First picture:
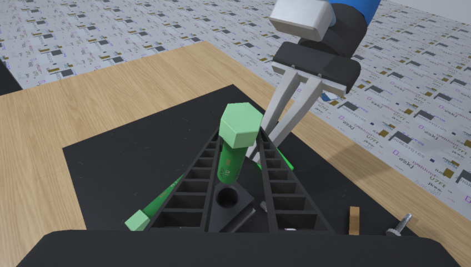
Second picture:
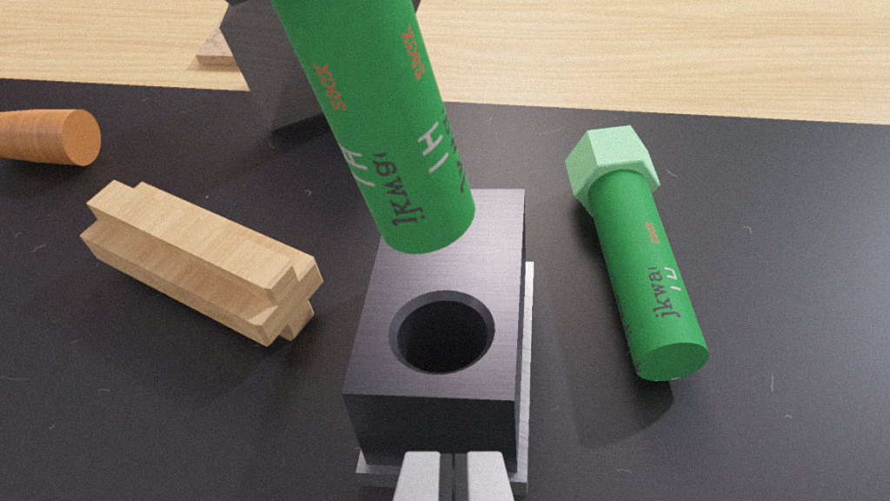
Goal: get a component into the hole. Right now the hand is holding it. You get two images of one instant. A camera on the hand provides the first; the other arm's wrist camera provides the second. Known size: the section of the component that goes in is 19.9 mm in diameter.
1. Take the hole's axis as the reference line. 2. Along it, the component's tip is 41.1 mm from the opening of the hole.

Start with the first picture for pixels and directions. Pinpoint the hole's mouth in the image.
(227, 196)
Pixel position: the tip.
(227, 174)
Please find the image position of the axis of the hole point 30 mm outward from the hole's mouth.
(226, 183)
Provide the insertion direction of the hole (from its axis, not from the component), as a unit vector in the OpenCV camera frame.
[0.01, 0.65, 0.76]
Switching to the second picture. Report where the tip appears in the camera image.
(427, 216)
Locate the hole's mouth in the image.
(441, 330)
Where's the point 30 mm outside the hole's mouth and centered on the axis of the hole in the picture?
(428, 243)
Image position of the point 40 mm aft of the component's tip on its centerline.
(360, 45)
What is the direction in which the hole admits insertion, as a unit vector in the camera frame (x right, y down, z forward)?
[0.09, 0.71, 0.70]
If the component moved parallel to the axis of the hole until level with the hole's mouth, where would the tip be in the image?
(446, 341)
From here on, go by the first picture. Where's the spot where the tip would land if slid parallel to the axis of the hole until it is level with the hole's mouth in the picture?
(229, 193)
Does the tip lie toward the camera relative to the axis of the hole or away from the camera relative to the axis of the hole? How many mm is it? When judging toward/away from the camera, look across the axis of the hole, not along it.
Away, 3 mm
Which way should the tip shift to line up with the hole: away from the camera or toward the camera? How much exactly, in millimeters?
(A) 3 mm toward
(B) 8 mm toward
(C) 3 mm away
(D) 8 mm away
A
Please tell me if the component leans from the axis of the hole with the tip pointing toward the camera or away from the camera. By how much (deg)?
Away, 4.7°
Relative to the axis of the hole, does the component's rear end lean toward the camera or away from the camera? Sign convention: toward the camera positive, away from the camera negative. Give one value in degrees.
4.7
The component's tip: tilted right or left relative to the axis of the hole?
Left
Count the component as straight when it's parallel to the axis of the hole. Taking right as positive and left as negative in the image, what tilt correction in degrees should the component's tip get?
8.3°
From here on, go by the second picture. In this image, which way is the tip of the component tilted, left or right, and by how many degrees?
Right, 9.4 degrees
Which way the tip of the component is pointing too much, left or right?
It points too much to the right.
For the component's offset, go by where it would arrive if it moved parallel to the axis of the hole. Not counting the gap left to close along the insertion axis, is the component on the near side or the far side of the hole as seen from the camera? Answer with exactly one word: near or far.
near
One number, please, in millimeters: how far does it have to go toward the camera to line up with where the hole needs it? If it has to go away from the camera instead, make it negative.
-4 mm
